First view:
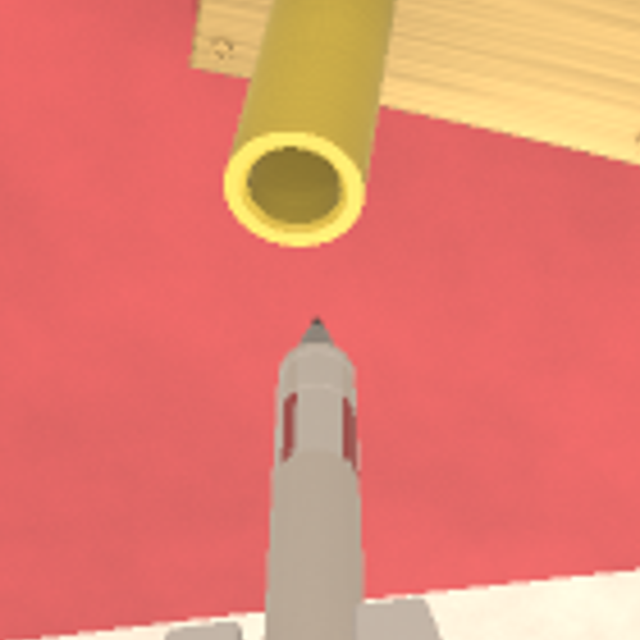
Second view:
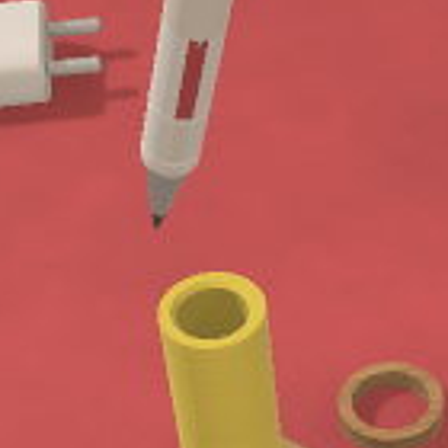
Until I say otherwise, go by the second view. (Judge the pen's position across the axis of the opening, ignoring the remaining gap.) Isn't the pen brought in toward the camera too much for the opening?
Yes

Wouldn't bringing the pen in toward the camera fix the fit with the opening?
No

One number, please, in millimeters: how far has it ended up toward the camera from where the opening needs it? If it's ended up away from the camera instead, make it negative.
+2.1 mm

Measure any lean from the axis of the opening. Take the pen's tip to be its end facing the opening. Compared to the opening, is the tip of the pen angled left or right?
Left.

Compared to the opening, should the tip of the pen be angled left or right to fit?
Right.

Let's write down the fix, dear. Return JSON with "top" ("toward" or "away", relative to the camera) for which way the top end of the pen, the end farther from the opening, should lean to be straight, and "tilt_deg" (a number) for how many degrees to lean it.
{"top": "away", "tilt_deg": 16}

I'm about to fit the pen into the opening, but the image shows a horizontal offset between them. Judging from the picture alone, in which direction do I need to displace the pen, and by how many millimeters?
Right, 7.8 mm.

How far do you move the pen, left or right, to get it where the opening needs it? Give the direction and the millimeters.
7.8 mm right
